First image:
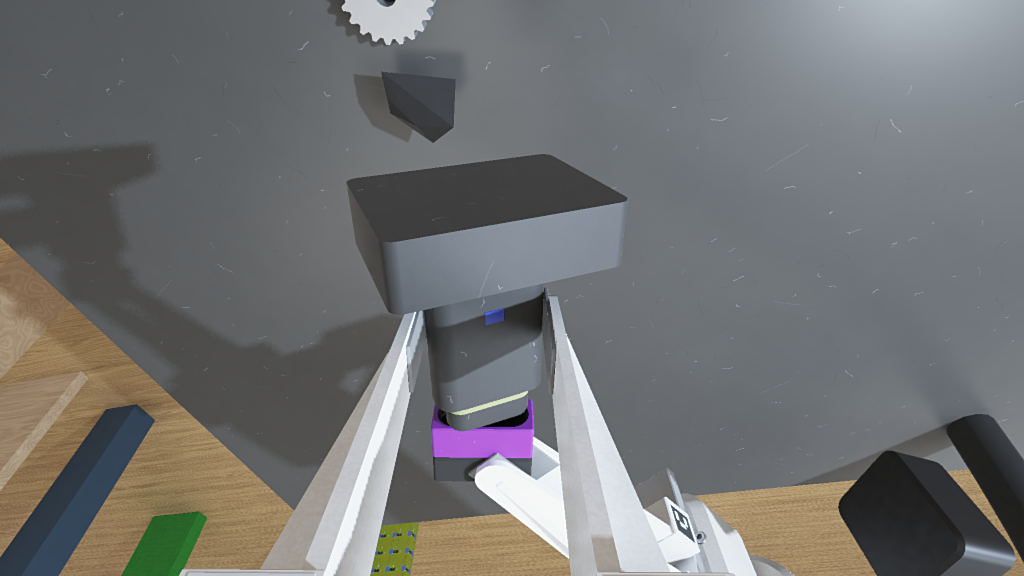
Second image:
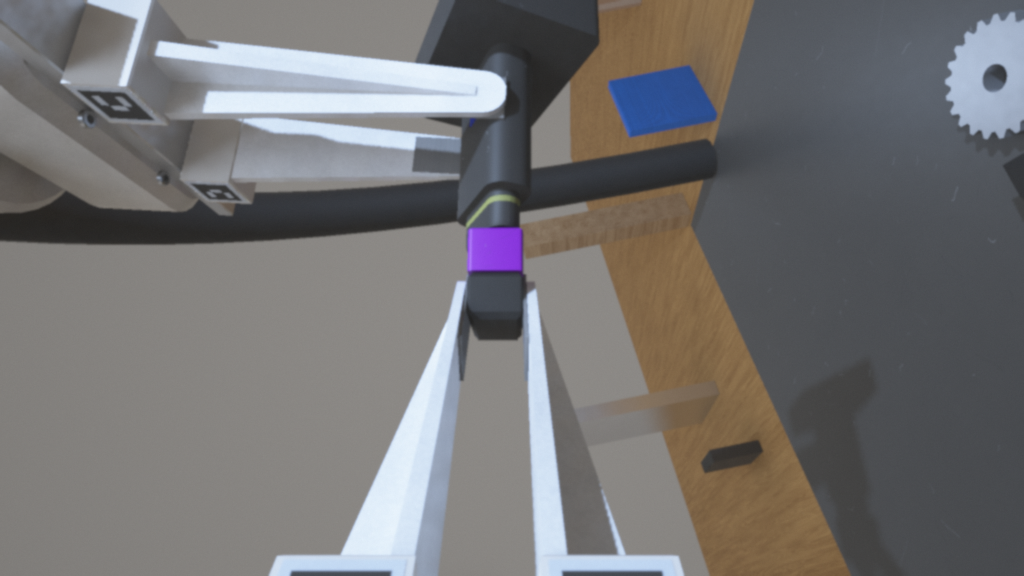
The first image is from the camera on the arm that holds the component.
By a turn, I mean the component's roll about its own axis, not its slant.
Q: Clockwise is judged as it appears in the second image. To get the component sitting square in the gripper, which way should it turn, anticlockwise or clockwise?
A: Anticlockwise

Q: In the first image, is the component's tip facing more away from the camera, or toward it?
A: Away

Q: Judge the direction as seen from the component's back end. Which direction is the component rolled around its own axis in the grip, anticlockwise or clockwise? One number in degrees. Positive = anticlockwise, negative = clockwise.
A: +24

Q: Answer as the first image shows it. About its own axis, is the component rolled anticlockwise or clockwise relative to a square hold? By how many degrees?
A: 24° anticlockwise
